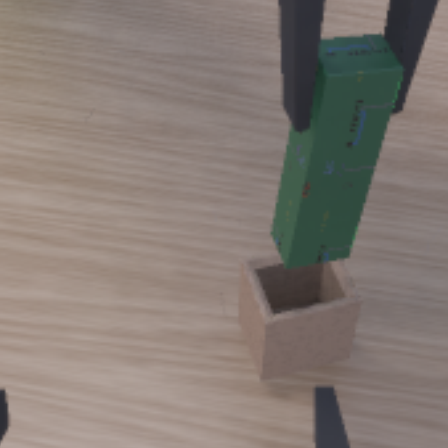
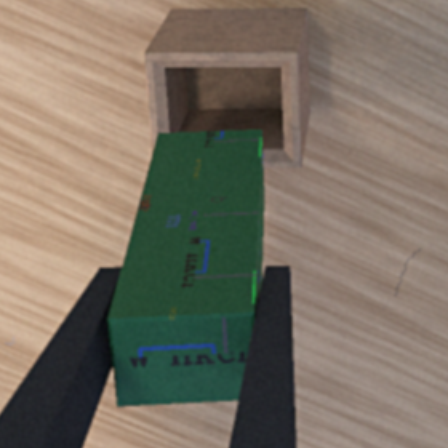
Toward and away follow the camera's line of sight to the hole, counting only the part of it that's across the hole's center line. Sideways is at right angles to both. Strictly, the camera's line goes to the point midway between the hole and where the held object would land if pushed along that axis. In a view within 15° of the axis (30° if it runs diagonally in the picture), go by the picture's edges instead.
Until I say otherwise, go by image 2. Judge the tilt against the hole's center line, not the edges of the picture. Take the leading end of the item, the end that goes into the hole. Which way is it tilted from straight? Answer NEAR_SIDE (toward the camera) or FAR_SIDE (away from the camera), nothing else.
FAR_SIDE
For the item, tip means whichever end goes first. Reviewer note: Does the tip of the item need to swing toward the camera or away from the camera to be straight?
The tip needs to swing 2° toward the camera.
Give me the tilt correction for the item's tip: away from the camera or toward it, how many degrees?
Toward the camera, 2°
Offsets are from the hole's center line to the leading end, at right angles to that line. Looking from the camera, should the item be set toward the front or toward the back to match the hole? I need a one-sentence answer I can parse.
It should be set toward the front.
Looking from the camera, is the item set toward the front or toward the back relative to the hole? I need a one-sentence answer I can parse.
It is set toward the back.
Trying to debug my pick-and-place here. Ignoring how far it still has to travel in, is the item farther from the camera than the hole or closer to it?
Farther
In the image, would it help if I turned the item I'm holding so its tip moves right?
Yes
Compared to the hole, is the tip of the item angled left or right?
Left.
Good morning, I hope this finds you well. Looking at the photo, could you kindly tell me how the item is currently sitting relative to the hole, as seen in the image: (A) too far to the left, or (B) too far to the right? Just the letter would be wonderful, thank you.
B
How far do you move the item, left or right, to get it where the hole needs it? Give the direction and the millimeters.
1.1 mm left
